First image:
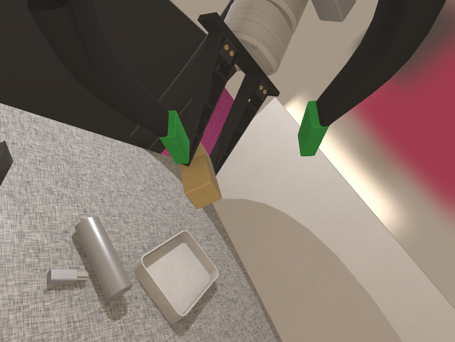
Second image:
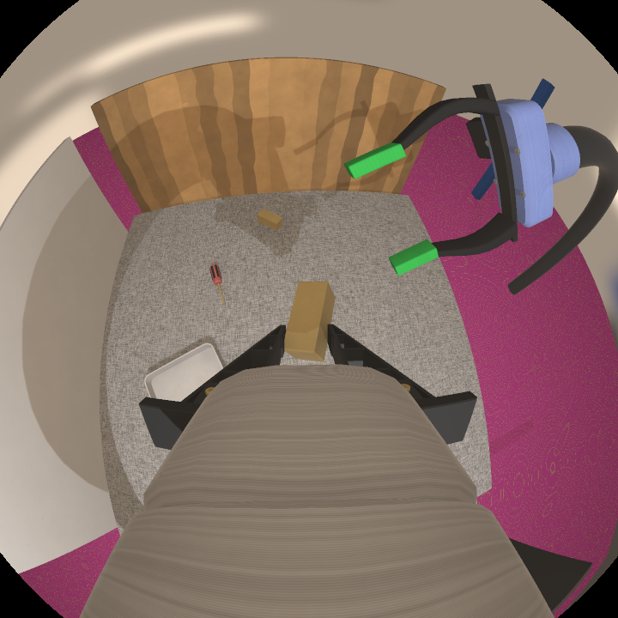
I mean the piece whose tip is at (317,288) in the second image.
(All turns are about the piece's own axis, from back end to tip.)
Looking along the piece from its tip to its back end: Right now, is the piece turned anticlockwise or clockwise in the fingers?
Clockwise

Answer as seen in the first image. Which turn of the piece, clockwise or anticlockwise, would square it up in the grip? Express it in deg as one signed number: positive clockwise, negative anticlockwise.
-19

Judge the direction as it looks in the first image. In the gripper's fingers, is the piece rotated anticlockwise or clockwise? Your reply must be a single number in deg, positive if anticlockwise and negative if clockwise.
-19

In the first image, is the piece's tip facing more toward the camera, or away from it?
Toward

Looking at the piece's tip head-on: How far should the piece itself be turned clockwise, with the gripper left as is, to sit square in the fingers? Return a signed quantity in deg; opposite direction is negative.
-19
